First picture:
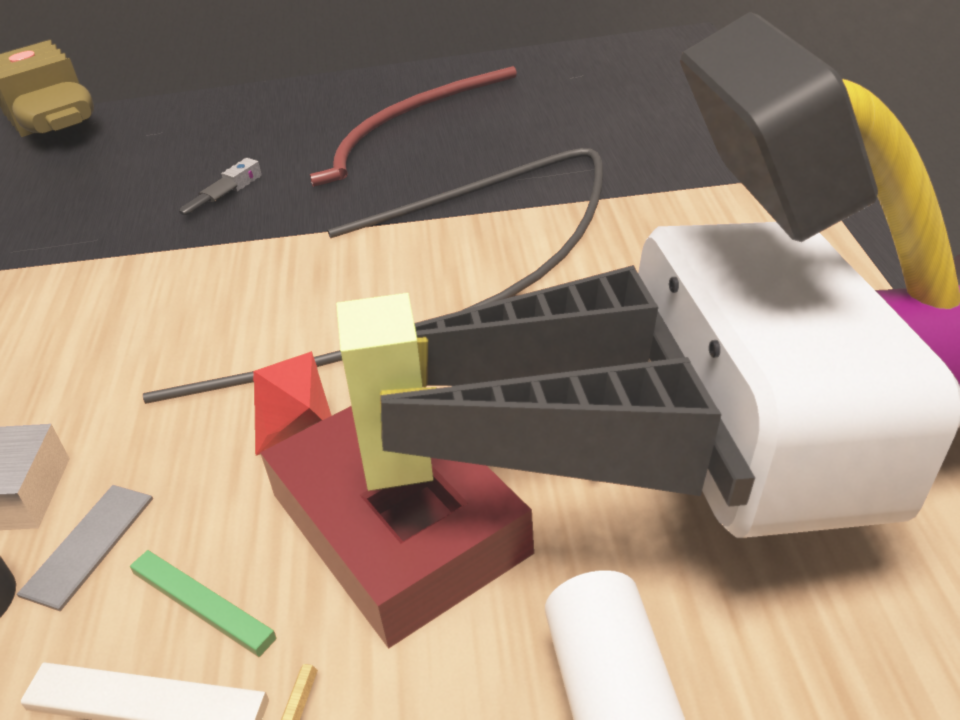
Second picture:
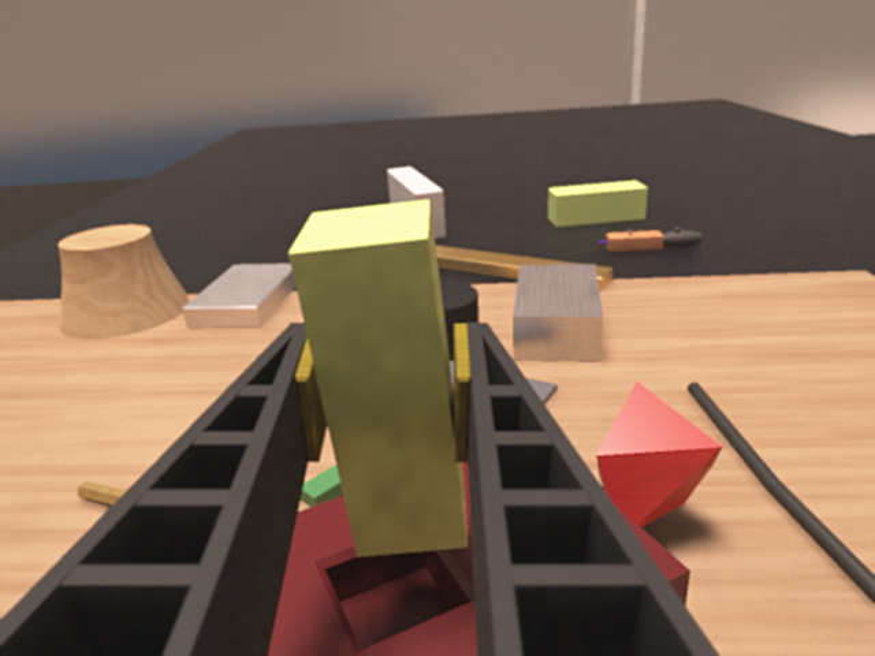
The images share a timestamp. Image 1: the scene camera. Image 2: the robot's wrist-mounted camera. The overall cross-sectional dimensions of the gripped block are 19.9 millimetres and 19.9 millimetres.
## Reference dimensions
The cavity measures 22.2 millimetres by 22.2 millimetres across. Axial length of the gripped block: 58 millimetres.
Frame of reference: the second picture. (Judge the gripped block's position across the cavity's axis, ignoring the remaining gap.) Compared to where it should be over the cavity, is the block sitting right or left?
right
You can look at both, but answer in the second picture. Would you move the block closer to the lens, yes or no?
Yes
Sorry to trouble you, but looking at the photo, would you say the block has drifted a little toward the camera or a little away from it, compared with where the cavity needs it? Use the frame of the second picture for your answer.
away
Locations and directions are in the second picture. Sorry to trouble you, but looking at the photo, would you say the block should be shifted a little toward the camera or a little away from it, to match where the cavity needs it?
toward
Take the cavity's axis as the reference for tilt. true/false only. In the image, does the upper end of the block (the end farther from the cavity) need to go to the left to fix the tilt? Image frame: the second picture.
false
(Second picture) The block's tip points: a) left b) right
b
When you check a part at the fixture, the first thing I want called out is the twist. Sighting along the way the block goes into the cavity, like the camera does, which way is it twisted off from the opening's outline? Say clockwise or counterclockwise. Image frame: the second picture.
clockwise
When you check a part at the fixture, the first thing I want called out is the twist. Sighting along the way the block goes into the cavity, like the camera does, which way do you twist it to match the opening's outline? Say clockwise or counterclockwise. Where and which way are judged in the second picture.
counterclockwise
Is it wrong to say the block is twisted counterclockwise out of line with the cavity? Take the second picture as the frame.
Yes
